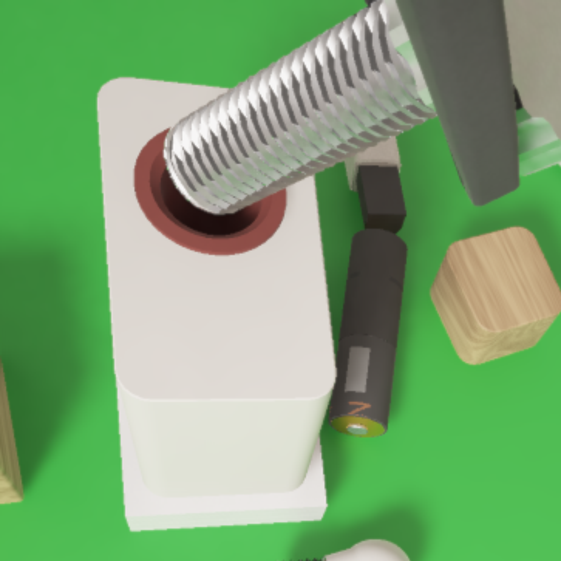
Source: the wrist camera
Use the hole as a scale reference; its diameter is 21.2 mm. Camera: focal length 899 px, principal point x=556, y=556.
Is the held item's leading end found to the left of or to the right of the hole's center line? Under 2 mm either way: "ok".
ok
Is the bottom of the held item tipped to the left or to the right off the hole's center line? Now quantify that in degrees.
32° left
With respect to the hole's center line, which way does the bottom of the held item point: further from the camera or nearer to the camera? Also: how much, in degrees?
10° further
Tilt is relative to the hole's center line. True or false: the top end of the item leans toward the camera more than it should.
True
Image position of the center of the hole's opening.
x=212, y=186
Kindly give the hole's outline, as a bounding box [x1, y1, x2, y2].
[159, 143, 262, 230]
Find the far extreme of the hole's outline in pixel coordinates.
x=211, y=144
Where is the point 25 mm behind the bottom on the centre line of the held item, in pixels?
x=277, y=129
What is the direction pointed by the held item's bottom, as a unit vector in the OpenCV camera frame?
[-0.80, 0.04, 0.60]
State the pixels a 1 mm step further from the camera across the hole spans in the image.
4.1
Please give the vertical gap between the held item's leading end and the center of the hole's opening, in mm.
6.7
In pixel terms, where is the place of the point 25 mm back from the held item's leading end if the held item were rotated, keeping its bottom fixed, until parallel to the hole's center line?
x=204, y=86
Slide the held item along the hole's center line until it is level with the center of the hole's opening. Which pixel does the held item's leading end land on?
x=205, y=186
